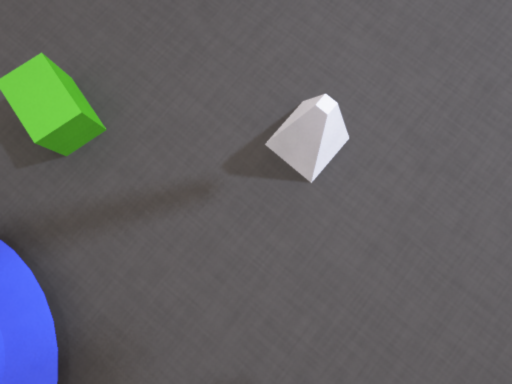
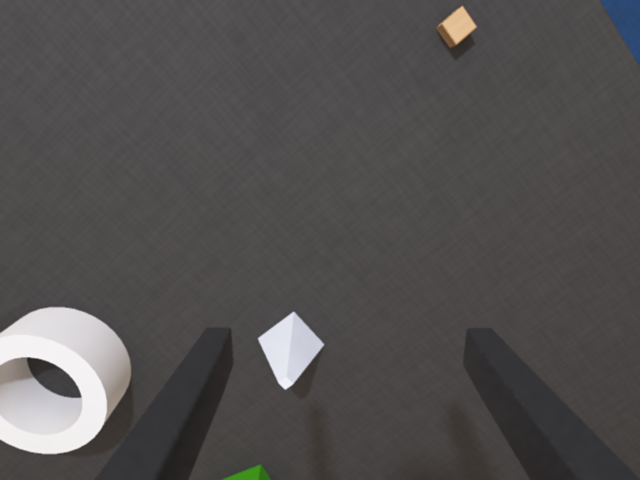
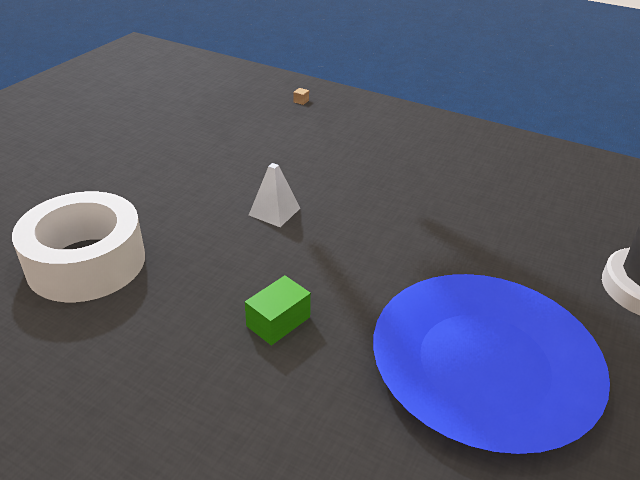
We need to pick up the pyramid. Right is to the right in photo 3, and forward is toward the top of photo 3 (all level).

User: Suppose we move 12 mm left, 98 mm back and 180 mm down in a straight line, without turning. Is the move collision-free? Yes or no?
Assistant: Yes
